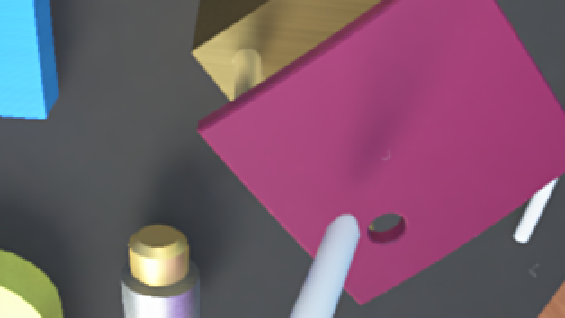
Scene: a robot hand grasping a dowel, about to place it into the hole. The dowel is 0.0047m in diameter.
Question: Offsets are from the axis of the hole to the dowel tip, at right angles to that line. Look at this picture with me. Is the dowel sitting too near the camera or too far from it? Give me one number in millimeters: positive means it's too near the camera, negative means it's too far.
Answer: +6.6 mm
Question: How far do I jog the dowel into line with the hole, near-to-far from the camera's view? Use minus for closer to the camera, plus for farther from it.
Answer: +6.6 mm
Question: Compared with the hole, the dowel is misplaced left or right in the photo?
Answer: Left
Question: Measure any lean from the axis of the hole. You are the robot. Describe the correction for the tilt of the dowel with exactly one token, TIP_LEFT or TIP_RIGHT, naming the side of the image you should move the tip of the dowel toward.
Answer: TIP_LEFT
